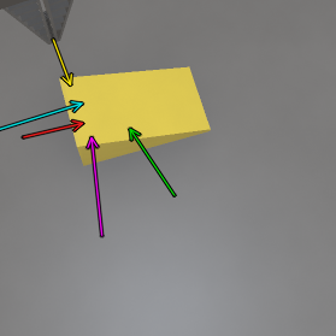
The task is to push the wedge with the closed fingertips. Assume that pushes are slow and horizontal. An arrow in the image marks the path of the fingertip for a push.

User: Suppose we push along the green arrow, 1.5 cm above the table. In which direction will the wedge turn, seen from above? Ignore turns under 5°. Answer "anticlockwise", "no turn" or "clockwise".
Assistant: no turn

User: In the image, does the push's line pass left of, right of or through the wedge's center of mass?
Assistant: Through it

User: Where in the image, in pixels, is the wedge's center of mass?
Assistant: (119, 113)

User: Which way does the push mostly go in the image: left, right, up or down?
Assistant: up

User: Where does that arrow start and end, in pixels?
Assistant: From (174, 195) to (130, 129)
